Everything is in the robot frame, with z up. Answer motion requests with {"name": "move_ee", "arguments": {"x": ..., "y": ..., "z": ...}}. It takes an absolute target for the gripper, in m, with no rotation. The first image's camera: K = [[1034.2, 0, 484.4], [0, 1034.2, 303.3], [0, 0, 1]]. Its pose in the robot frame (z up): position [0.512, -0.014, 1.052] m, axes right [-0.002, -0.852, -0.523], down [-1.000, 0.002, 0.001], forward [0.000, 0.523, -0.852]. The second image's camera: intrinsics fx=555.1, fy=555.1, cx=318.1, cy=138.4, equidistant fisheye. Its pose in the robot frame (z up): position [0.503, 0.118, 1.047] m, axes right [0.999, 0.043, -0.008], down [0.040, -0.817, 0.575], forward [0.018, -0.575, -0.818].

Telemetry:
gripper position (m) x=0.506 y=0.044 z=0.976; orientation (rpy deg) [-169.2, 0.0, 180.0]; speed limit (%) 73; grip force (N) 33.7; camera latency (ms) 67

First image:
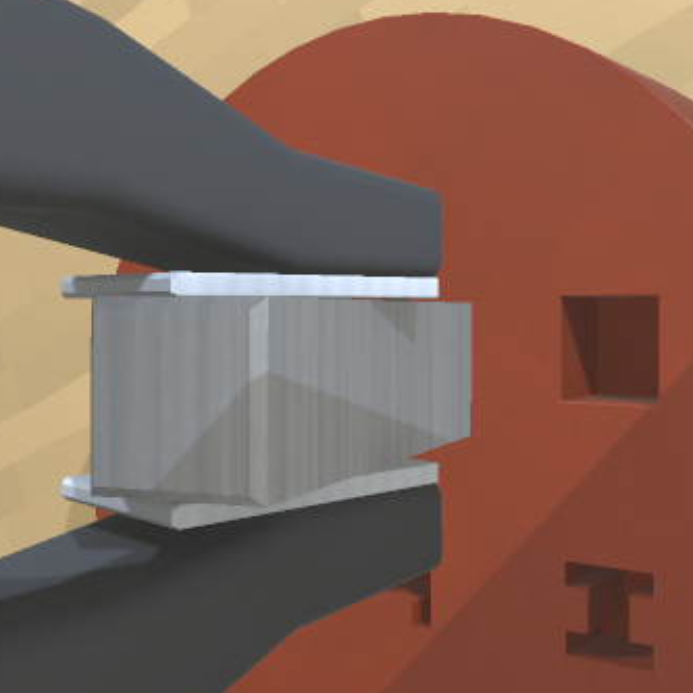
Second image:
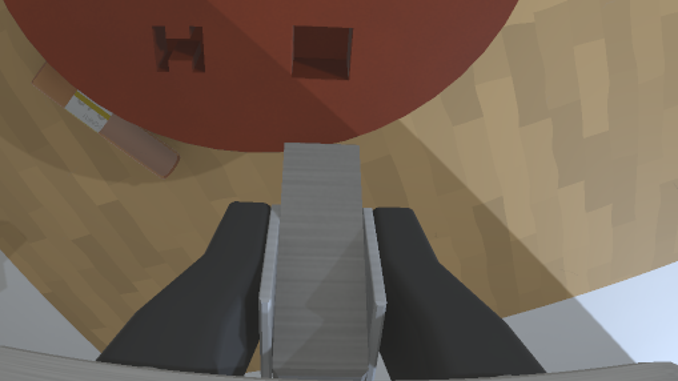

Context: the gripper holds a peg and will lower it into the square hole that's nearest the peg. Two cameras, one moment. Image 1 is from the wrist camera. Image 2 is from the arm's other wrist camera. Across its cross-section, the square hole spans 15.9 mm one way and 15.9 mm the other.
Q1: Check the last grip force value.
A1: 33.7 N

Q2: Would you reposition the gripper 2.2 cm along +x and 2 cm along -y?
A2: {"name": "move_ee", "arguments": {"x": 0.528, "y": 0.024, "z": 0.976}}
